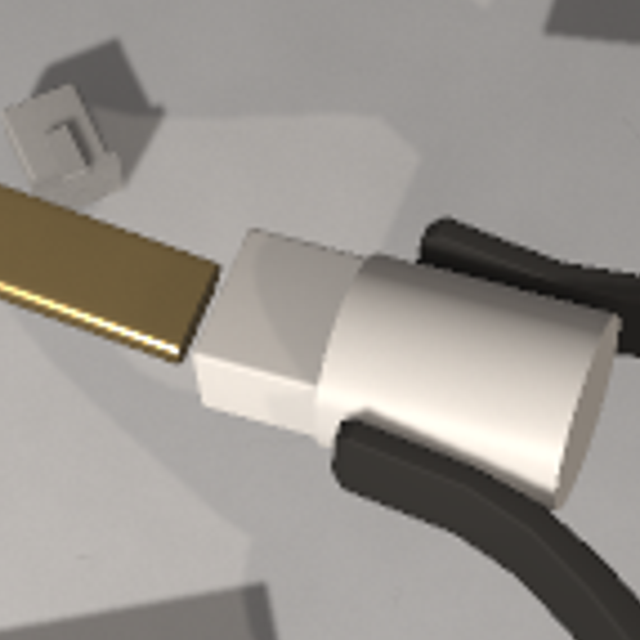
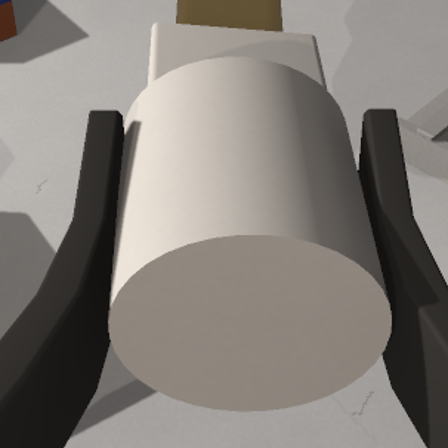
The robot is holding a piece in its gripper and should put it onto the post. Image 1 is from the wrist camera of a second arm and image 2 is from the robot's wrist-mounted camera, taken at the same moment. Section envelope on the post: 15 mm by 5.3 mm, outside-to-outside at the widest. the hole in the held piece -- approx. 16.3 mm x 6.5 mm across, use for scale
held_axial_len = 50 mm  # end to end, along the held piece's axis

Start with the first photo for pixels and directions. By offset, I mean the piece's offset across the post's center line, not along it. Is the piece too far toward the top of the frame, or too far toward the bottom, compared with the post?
Too far toward the top
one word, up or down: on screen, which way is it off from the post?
up
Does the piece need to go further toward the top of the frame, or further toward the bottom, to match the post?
Further toward the bottom
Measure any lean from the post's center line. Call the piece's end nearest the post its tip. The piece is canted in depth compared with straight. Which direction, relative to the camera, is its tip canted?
Away from the camera
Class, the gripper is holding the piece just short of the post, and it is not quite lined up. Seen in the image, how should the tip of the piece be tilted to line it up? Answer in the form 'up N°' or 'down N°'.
up 4.8°
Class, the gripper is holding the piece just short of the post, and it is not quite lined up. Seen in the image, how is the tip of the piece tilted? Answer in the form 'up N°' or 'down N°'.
down 4.8°
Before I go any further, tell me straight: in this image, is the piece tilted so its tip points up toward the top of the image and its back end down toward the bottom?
No
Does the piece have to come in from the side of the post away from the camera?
No
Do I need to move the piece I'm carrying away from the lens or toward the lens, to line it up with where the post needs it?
I need to move it away from the lens.
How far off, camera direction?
1.6 mm too close to the camera.
